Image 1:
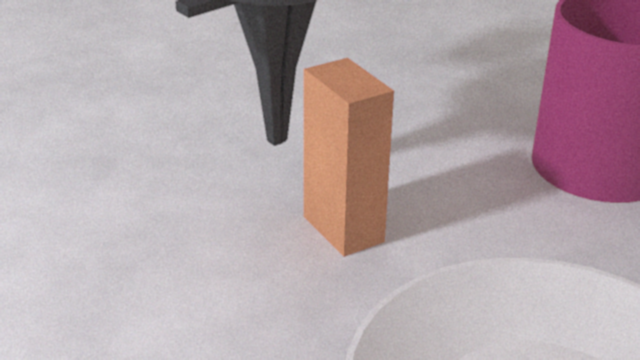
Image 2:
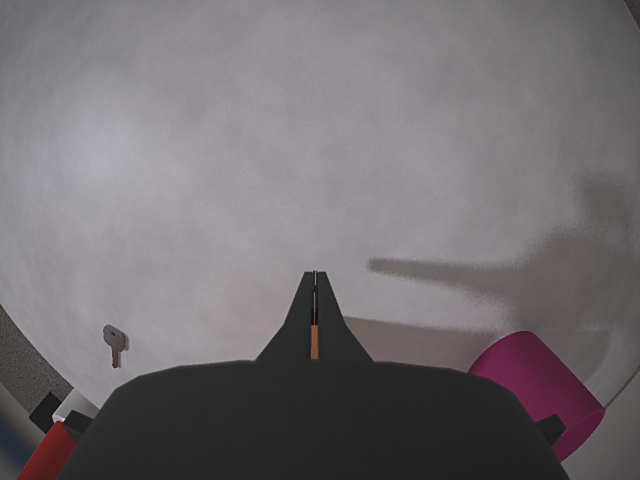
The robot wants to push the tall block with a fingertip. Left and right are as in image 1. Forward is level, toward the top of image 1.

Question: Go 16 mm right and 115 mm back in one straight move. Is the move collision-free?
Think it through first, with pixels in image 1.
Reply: Path of the gripper's tip: [277, 141] to [300, 263]
Height above the table: 30 mm to 30 mm
After 33 mm, a finger hits the tall block at [304, 69].
Answer: No
